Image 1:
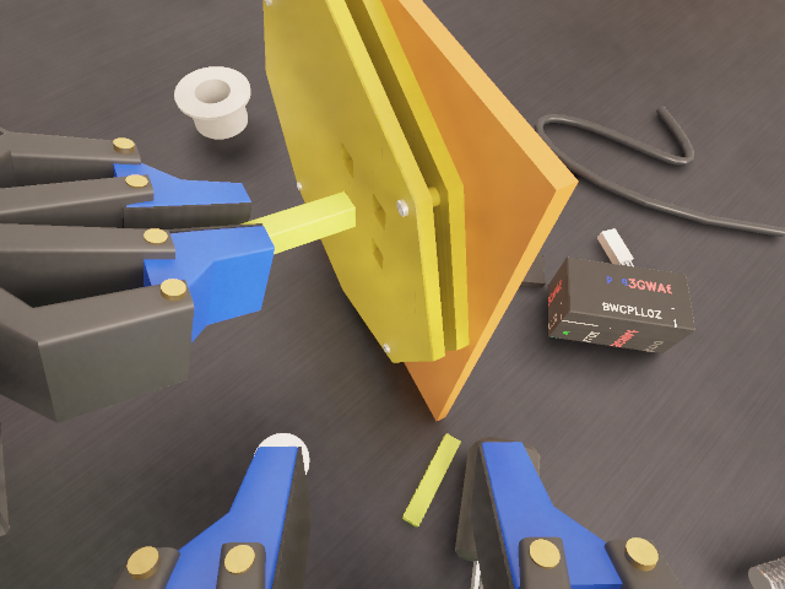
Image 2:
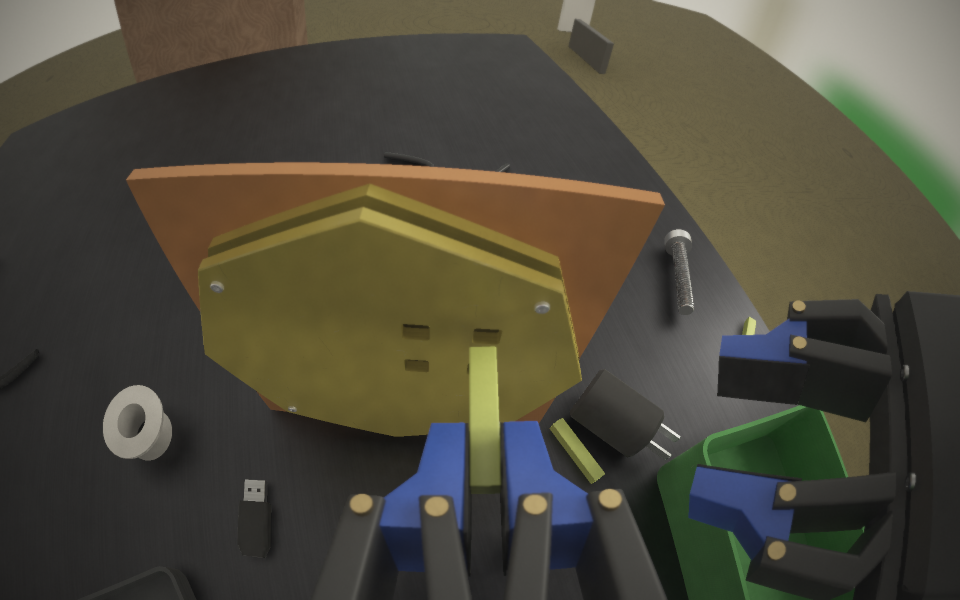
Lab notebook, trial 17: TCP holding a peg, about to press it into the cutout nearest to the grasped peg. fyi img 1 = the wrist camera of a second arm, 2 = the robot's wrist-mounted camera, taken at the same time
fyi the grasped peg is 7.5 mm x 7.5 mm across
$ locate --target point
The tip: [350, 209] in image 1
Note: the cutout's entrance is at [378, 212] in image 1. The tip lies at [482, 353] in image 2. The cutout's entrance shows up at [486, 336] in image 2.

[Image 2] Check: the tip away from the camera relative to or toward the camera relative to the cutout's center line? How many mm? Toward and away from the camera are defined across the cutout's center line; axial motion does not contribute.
4 mm toward
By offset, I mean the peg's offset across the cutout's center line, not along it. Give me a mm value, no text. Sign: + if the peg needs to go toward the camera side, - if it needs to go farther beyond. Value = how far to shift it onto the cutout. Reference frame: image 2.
-4
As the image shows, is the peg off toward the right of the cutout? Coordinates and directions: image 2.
No
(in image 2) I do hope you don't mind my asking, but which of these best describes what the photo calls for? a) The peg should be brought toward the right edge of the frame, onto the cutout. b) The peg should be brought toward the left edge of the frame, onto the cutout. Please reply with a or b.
a
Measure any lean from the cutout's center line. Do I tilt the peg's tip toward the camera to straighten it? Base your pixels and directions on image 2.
Yes.
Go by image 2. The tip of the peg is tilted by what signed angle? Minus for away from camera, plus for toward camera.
-4°
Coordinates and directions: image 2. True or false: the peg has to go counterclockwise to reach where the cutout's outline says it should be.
False.
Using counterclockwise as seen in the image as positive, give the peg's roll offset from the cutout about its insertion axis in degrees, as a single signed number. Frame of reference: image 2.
7
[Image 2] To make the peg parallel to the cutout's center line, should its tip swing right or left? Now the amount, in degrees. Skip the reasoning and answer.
1 degree right
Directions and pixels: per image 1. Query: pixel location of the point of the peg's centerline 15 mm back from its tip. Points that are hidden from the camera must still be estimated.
[300, 225]
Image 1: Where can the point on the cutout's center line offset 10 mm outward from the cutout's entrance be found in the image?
[347, 224]
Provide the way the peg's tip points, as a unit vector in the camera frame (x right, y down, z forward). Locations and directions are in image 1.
[0.89, -0.35, 0.30]
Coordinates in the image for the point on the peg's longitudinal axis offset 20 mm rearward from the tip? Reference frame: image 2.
[484, 417]
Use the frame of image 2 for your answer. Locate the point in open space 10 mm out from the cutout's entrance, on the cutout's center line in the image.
[487, 365]
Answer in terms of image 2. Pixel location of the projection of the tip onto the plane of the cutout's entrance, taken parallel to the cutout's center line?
[482, 329]
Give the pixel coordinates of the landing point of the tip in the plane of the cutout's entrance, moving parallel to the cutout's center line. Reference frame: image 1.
[376, 199]
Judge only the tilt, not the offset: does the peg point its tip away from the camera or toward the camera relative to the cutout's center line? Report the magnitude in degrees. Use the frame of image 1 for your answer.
3 degrees away
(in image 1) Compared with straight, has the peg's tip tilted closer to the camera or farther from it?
Farther from the camera.
